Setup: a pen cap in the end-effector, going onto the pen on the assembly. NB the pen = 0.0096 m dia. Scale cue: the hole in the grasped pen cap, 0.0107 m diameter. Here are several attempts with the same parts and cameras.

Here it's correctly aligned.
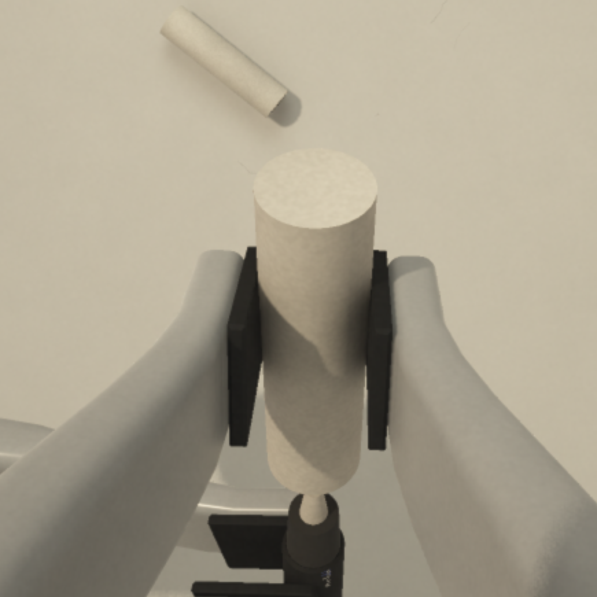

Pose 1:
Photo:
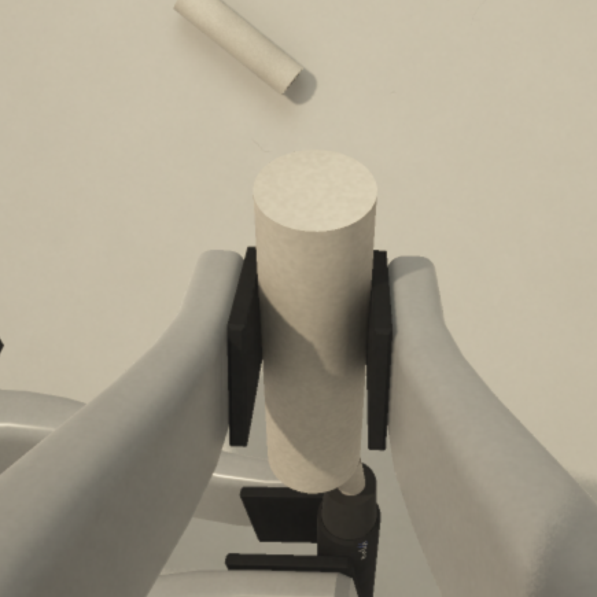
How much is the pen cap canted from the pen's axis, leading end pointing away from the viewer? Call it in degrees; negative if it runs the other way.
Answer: 0
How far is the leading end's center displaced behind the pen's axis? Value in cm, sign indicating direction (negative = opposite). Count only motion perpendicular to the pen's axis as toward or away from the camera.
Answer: -0.13
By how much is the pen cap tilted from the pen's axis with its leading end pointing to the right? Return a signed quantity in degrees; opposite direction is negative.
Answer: 0
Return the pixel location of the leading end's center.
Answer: [314, 452]
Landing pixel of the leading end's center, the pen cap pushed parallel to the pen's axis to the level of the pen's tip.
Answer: [314, 466]
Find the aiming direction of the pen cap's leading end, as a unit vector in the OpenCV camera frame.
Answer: [-0.04, 0.73, 0.68]
